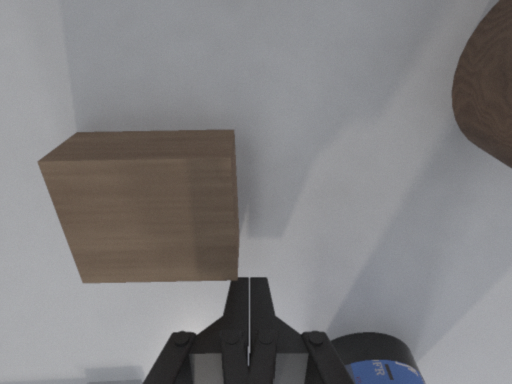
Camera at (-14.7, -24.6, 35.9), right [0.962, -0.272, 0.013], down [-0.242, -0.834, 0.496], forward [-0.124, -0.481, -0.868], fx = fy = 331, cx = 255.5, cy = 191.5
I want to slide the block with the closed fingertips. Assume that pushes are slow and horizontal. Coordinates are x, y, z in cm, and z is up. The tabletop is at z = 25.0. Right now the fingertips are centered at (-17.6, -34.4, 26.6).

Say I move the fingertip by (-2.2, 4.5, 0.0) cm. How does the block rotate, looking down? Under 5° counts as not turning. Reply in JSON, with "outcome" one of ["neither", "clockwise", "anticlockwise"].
{"outcome": "neither"}
